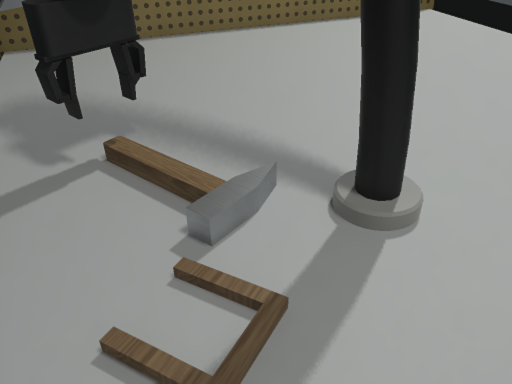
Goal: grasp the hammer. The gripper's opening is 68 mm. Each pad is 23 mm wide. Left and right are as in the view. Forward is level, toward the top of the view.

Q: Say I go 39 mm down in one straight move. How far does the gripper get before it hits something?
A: All the way
